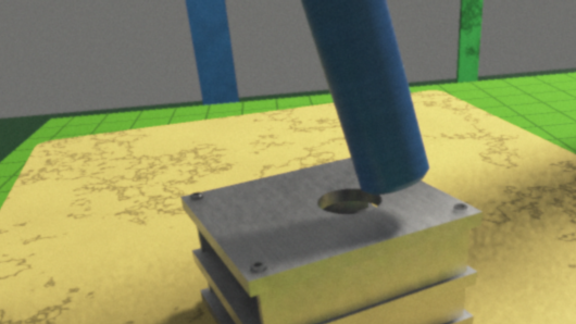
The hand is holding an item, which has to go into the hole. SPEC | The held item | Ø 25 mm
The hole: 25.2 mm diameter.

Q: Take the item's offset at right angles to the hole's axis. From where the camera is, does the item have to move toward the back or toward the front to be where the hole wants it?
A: back

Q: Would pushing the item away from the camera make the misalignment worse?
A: No

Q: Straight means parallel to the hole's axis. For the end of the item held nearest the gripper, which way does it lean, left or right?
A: left

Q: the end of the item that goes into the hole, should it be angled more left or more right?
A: left

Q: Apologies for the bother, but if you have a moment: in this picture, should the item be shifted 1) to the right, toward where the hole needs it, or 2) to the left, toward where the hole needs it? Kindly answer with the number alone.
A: 2

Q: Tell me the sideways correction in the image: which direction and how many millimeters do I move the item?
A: Left, 17 mm

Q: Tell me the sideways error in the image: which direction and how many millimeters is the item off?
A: Right, 17 mm

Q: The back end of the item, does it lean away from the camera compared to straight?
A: Yes

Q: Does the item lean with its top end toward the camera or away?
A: away
